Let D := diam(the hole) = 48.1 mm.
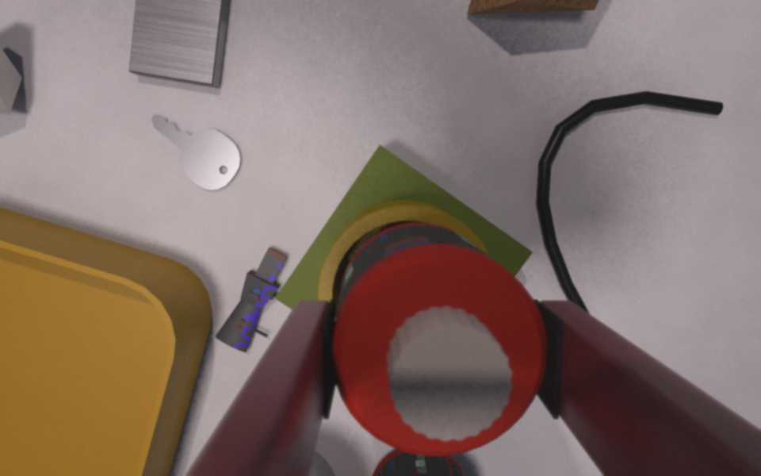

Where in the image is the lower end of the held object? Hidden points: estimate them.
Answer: (416, 297)
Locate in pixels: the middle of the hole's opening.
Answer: (407, 295)
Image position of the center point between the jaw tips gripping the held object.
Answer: (433, 342)
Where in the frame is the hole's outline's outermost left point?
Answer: (332, 295)
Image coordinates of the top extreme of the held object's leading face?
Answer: (417, 228)
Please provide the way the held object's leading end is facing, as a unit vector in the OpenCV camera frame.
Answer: [-0.04, -0.15, 0.99]
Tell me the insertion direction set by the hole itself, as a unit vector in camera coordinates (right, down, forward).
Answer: [0.00, -0.12, 0.99]
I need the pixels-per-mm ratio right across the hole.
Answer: 3.2
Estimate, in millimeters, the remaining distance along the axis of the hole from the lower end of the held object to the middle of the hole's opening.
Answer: Hard to tell from nearly end-on: about 0 to 17 mm. A look from the side would settle it.
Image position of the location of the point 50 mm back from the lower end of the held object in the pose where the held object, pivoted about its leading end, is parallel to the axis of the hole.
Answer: (432, 353)
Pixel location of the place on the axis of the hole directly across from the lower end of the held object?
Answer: (408, 300)
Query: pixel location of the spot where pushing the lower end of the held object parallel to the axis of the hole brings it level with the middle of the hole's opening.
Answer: (415, 292)
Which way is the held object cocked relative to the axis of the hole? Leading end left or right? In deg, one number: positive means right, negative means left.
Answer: -2
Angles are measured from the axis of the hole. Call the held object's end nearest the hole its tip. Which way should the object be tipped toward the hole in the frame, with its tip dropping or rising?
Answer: dropping
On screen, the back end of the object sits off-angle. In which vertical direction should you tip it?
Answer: Up
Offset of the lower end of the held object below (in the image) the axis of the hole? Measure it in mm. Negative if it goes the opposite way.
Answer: -1.0
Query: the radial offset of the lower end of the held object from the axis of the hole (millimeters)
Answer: 2.6 mm
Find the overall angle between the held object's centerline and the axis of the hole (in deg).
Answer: 3°
